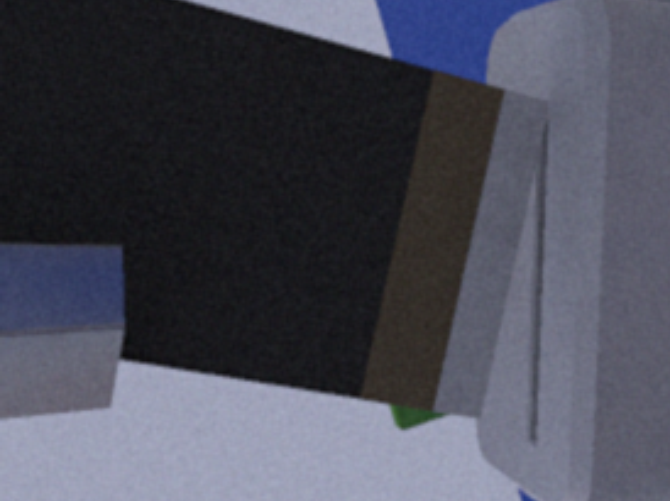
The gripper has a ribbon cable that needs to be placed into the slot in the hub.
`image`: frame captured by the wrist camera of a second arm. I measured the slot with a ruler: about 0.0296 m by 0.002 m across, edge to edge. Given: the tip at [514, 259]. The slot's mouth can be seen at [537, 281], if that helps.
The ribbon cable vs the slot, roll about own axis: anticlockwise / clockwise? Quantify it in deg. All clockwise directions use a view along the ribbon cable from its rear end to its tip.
2.5° anticlockwise
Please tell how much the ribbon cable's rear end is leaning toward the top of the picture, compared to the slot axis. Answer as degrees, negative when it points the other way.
11.7
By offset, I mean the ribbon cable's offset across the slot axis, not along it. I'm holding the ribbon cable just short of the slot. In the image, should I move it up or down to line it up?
down
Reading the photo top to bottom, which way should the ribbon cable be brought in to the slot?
Toward the bottom
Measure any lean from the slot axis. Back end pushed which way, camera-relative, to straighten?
Toward the camera.
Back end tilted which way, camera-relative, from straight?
Away from the camera.
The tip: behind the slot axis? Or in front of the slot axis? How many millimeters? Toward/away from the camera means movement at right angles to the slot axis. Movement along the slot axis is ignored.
2.4 mm in front
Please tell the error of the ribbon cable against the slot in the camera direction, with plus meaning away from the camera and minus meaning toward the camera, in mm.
-2.4 mm
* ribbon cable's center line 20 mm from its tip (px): [269, 205]
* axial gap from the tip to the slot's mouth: 3.0 mm
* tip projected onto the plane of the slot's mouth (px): [547, 260]
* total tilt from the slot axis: 15.8°
